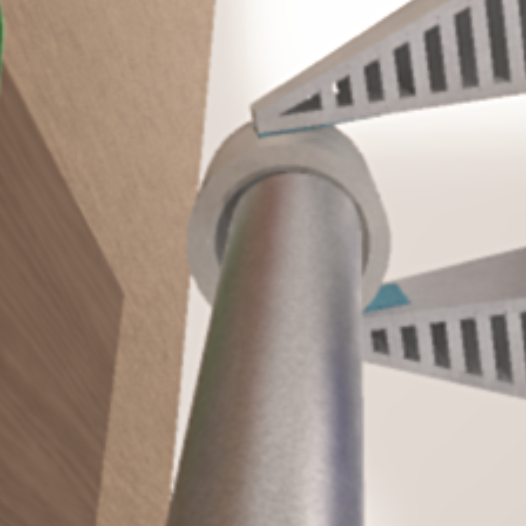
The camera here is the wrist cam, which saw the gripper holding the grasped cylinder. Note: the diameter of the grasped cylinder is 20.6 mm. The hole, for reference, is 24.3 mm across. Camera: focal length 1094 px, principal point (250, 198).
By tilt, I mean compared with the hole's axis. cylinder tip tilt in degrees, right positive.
3
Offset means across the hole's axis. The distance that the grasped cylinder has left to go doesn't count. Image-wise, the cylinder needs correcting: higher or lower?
Lower
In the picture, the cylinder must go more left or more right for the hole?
More left
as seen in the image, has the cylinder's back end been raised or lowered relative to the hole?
it's been lowered.
